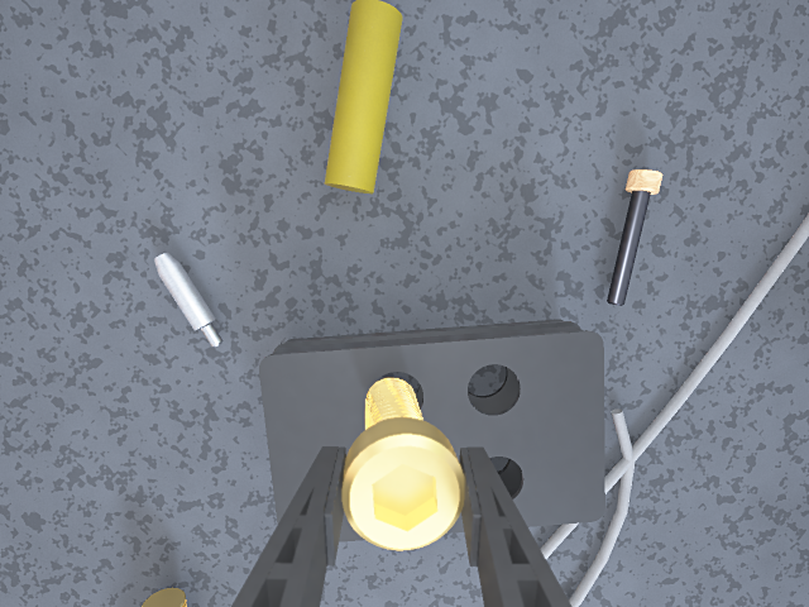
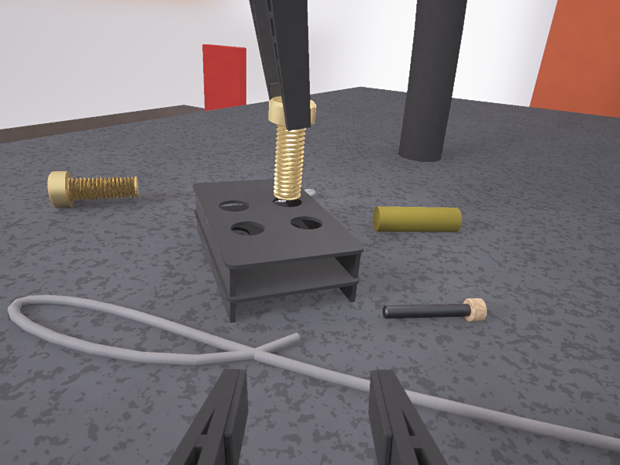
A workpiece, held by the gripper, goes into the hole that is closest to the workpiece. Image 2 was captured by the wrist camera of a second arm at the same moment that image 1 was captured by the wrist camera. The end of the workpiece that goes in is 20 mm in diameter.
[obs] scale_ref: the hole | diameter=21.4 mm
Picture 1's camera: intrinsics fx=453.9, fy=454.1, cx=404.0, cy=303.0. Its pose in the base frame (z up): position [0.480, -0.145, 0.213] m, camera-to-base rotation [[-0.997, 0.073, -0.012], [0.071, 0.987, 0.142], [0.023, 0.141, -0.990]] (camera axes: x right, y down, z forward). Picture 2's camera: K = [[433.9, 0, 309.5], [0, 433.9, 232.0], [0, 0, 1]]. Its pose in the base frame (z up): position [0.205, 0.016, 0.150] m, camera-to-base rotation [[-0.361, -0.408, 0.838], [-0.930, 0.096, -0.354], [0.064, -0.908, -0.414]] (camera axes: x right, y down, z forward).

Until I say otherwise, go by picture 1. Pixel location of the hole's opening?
[397, 397]
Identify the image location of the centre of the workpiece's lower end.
[390, 400]
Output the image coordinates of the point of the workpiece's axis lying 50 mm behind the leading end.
[399, 463]
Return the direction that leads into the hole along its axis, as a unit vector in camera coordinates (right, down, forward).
[-0.02, -0.14, 0.99]
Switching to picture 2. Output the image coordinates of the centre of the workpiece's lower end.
[287, 195]
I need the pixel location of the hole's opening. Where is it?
[287, 201]
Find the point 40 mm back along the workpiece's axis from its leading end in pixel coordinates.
[290, 141]
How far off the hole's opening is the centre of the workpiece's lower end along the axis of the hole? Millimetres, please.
3.9 mm
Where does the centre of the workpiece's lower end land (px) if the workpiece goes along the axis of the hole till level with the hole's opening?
[286, 200]
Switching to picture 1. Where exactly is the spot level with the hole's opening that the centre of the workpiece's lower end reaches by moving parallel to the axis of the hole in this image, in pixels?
[390, 397]
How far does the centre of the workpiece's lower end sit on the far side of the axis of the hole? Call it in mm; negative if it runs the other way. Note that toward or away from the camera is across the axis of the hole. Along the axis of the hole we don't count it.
-0.1
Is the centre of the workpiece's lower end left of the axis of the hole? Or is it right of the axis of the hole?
Left
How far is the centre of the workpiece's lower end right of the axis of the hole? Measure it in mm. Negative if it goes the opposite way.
-2.6
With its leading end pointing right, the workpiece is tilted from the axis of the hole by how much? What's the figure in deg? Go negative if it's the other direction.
-3.5
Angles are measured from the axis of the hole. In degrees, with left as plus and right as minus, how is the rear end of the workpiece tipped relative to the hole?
-3.5°
